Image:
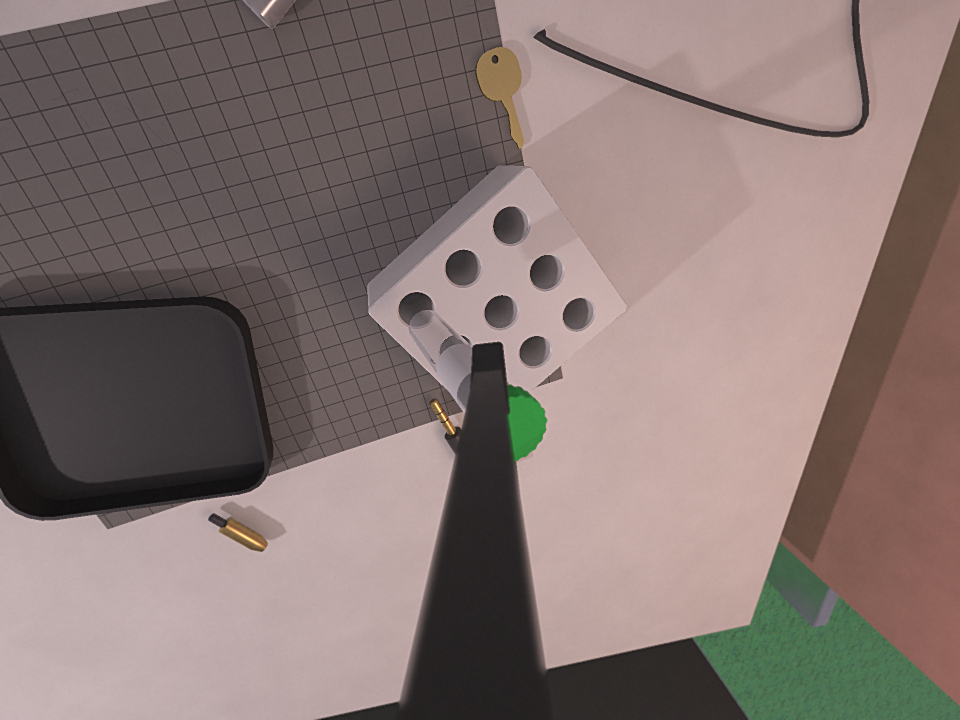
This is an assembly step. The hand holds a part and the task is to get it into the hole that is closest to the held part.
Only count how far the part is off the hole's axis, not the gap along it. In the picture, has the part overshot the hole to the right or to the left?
It has overshot to the right.
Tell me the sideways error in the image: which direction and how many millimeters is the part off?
Right, 1.4 mm
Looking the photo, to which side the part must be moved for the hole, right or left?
Left
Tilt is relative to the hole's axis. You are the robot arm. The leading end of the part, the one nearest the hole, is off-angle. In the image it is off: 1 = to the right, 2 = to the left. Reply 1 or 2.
2
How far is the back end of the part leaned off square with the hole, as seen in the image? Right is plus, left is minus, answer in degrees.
7°
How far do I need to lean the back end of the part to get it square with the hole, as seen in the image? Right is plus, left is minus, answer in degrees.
-7°
